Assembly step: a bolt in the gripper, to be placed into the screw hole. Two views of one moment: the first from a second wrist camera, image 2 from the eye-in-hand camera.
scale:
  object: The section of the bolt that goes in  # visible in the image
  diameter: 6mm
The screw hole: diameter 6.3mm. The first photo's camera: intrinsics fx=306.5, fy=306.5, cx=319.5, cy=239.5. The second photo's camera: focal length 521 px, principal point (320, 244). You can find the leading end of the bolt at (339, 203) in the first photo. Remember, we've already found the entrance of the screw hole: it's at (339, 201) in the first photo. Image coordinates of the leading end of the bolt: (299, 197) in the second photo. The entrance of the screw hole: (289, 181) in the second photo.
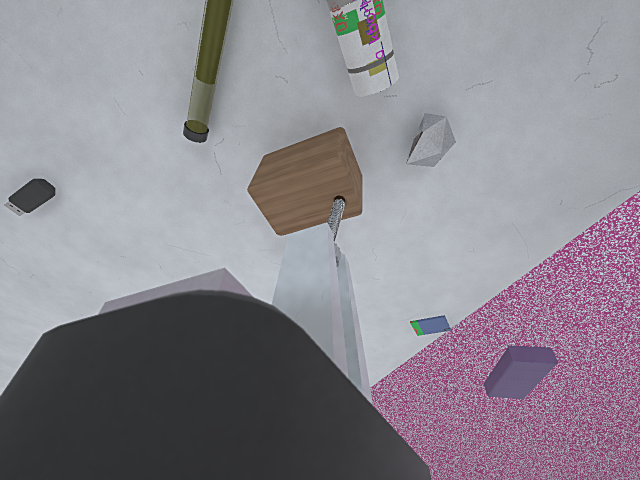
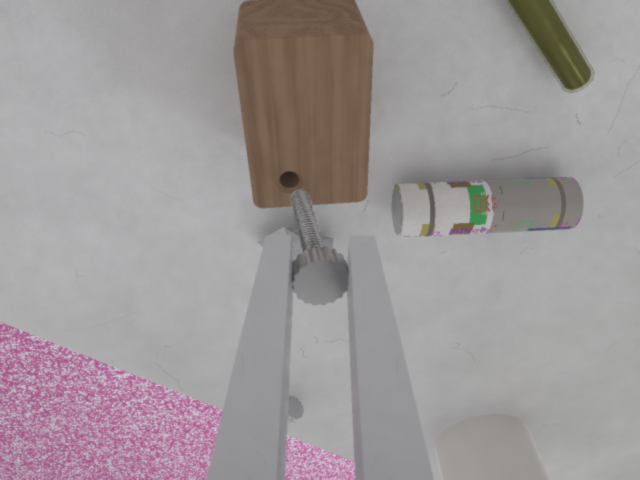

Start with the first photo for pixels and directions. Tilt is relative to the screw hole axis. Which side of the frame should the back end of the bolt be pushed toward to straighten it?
Right

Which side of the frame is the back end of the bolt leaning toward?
Left
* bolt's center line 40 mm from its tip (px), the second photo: (320, 278)

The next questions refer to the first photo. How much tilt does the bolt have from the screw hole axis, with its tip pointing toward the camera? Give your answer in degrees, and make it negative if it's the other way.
-2
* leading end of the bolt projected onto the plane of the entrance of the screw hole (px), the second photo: (299, 185)
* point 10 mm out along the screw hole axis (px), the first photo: (337, 213)

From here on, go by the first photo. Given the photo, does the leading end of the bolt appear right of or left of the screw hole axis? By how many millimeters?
right, 0.3 mm
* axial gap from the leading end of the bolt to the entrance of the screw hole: 6.1 mm
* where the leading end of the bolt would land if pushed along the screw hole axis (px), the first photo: (340, 196)
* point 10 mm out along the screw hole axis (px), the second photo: (290, 200)

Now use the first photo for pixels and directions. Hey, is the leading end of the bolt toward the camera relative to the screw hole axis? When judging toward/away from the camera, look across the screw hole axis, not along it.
yes

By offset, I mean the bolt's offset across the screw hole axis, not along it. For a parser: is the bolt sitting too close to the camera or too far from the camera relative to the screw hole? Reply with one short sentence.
It is too close to the camera.
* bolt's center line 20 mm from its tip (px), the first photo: (331, 227)

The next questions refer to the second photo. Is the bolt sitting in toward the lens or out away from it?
out

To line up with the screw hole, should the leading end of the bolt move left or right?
left

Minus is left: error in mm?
2.9 mm
